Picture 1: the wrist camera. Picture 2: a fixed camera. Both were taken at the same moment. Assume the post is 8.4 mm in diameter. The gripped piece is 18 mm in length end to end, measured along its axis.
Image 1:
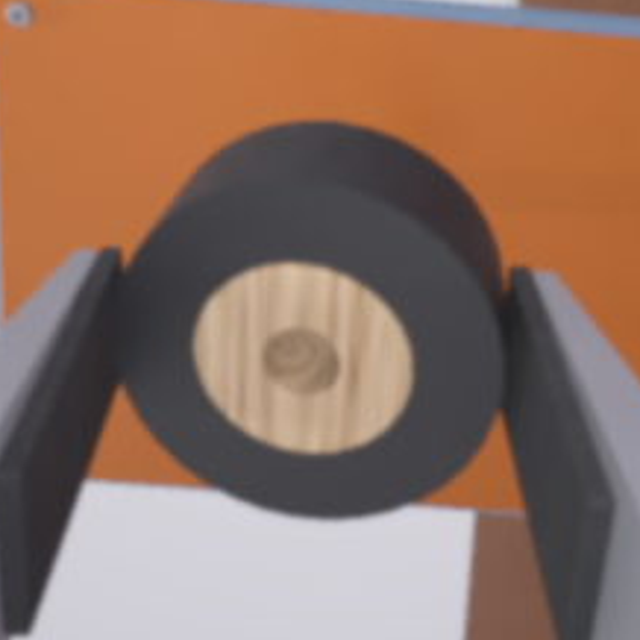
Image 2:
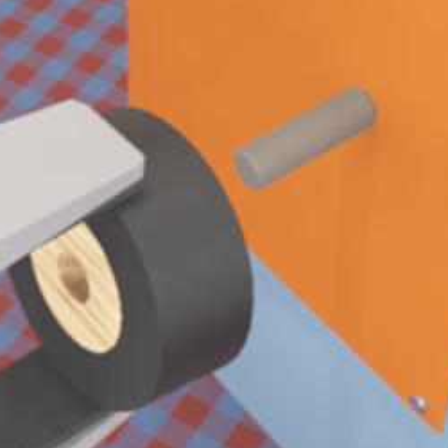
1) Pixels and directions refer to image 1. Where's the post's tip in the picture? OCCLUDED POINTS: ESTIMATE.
(411, 265)
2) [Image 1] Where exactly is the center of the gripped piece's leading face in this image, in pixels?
(329, 279)
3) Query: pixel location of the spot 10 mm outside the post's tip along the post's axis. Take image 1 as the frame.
(415, 299)
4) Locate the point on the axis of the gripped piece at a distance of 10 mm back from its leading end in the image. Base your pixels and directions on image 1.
(314, 322)
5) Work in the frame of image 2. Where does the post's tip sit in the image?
(245, 171)
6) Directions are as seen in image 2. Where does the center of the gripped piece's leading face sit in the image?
(165, 237)
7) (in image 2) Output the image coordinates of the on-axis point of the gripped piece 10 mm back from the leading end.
(115, 259)
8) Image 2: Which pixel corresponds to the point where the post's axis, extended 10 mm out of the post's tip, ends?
(201, 195)
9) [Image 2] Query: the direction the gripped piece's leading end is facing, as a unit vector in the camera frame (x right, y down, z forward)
[0.83, -0.31, 0.47]
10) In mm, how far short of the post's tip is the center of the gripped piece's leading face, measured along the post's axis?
28.2 mm
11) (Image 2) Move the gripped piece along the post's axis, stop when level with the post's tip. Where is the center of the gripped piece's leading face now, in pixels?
(300, 161)
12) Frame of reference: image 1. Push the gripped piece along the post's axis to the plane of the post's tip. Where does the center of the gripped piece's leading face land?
(331, 184)
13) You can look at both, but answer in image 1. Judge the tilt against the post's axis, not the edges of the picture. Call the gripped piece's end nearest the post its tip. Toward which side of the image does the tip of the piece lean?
Right
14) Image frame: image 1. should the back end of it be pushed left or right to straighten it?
right
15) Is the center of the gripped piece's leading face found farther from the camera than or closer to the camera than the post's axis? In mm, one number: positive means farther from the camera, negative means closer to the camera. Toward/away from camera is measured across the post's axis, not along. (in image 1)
-15.3
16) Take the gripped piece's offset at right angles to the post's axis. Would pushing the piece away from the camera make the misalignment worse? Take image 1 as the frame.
No
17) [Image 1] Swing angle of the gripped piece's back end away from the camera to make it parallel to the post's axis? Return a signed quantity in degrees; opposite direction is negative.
1
